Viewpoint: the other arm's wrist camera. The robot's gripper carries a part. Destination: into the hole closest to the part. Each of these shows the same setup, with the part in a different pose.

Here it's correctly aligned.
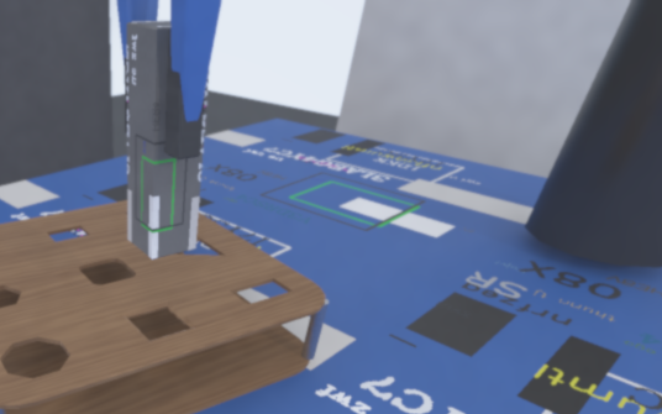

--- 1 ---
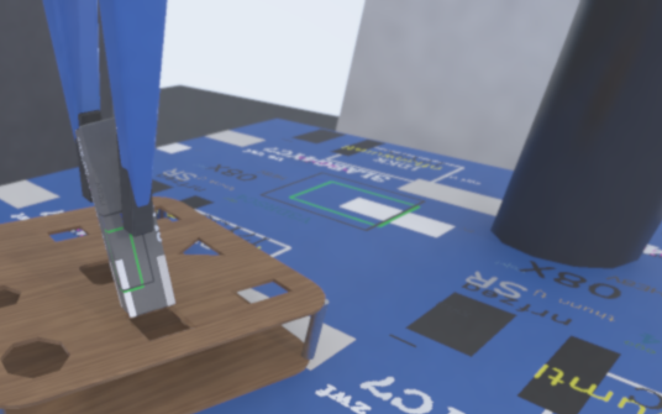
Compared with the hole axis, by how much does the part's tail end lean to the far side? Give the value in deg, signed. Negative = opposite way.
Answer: 14
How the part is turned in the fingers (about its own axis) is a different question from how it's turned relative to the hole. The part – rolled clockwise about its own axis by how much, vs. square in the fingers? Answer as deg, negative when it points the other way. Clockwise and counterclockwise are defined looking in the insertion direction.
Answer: 12
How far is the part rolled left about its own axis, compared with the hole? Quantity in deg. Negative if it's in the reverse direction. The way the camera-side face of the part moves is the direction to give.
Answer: 13
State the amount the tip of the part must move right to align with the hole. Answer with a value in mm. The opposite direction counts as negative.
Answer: 3.8
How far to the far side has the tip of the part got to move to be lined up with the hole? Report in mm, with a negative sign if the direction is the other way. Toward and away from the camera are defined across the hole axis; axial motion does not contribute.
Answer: 0.4
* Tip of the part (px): (147, 305)

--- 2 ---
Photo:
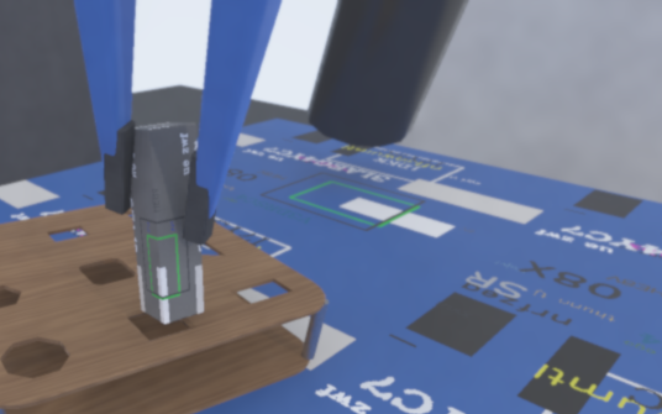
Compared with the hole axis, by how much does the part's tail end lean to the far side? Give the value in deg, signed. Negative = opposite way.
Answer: 10
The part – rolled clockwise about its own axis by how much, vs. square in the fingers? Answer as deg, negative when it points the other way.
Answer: 32
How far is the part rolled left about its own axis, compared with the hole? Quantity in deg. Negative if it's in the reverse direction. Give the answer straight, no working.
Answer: -1
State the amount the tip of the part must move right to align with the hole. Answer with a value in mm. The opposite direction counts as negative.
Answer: -4.4
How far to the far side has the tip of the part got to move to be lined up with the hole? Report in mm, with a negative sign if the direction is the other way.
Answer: -0.5
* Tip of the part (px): (172, 311)

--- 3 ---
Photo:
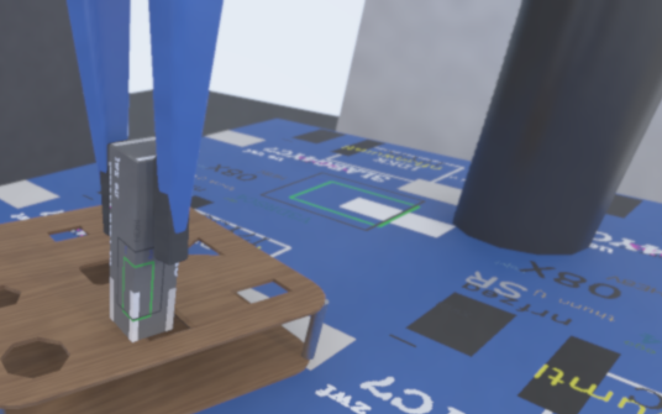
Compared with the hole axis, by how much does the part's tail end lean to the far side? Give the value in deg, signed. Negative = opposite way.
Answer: -3
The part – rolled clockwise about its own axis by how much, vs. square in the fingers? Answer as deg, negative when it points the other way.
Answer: 7
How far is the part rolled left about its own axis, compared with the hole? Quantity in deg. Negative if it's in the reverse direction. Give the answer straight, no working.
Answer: -2
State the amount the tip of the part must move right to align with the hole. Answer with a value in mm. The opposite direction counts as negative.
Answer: 5.9
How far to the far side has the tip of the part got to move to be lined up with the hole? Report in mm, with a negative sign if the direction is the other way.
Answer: 3.3
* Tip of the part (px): (140, 324)

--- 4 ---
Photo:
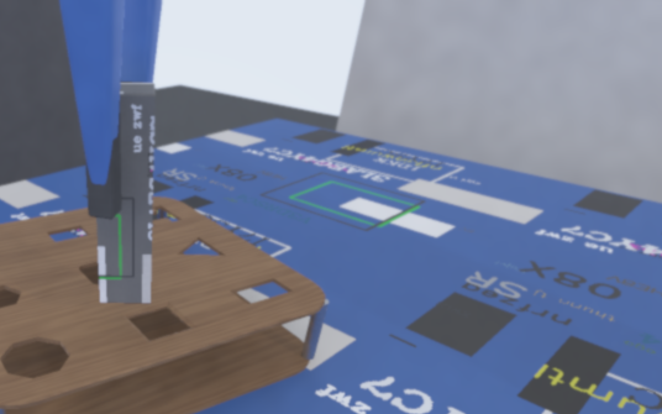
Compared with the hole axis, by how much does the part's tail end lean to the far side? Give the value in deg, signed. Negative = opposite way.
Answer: 0
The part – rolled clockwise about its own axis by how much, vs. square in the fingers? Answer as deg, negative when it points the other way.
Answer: -16
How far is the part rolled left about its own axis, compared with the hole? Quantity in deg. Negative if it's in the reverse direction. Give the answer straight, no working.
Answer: 29
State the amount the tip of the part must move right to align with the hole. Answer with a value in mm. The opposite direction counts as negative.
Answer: 10.4
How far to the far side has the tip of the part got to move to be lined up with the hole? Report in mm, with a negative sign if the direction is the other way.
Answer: 5.8
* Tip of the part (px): (126, 291)
